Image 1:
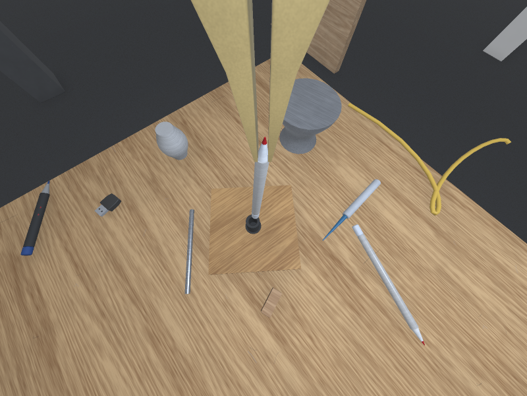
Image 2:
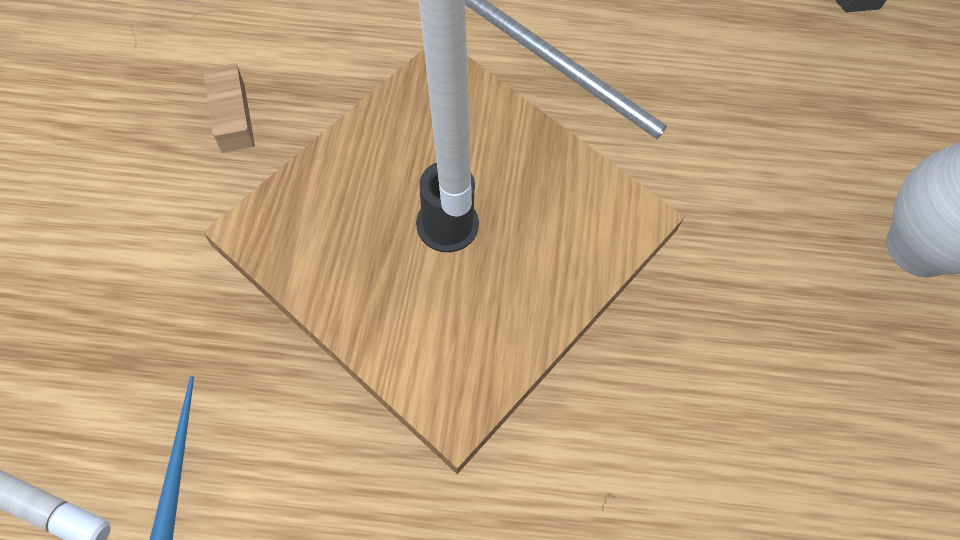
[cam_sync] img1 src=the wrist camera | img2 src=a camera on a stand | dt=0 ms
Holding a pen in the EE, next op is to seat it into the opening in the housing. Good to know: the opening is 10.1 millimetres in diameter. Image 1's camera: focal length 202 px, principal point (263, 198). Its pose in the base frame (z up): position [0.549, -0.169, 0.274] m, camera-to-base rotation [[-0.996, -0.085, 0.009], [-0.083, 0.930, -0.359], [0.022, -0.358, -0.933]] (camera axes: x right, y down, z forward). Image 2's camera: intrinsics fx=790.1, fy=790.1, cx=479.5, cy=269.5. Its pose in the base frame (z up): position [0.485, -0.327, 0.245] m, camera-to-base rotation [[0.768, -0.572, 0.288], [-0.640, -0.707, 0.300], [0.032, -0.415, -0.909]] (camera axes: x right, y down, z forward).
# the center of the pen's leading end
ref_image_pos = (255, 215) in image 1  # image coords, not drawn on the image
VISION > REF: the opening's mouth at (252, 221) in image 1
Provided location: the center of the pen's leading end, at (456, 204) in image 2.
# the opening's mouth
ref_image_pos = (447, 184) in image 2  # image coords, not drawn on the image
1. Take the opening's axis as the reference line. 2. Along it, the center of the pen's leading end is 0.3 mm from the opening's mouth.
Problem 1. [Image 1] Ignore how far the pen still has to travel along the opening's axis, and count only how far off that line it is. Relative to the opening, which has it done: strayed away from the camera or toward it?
away

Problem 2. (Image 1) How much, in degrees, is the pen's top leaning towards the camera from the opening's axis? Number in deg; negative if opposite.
0
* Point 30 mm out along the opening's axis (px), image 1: (252, 214)
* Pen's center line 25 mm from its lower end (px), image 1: (256, 209)
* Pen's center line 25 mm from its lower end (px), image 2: (453, 161)
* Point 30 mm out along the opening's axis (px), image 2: (446, 127)
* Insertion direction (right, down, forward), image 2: [-0.03, 0.42, 0.91]
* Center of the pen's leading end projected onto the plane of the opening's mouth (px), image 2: (456, 204)
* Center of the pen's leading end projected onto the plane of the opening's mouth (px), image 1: (255, 215)
